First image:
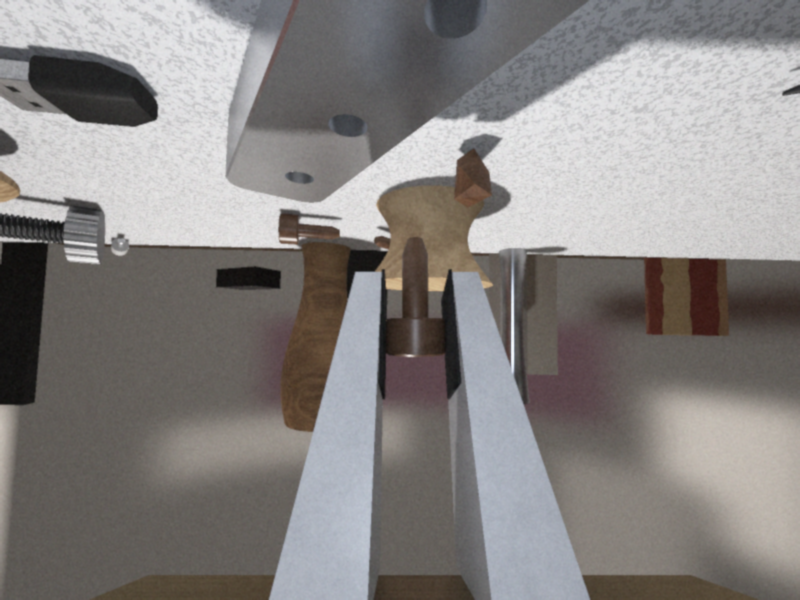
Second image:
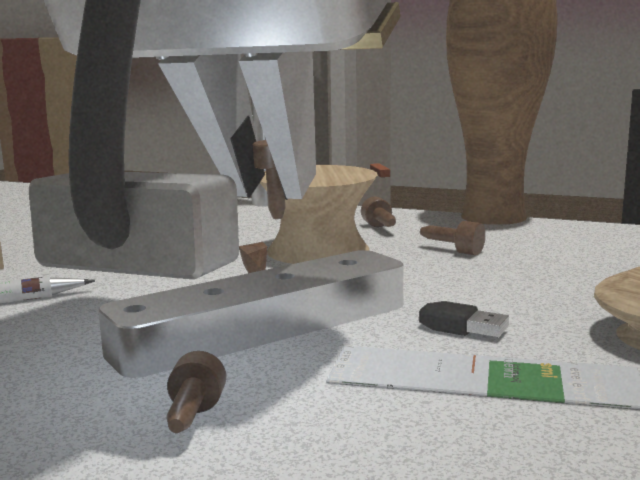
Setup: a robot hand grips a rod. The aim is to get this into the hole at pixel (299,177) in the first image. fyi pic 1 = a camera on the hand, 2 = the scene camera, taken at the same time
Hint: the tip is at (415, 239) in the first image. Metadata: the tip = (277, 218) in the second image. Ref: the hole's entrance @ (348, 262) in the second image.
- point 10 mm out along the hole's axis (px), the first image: (298, 214)
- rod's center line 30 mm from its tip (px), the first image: (415, 348)
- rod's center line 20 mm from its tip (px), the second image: (274, 170)
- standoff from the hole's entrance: 15.5 mm
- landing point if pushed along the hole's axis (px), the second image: (278, 254)
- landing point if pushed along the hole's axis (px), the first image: (415, 184)
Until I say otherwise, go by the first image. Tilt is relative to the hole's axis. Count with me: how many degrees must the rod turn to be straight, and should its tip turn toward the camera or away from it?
2 degrees, toward the camera.
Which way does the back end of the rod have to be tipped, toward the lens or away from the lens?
Away from the lens
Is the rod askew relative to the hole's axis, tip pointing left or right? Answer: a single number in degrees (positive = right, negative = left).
-1
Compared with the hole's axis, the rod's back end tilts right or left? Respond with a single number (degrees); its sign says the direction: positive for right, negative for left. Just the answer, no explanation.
1
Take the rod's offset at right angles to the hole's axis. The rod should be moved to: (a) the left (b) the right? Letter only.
a
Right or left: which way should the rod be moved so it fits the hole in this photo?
left
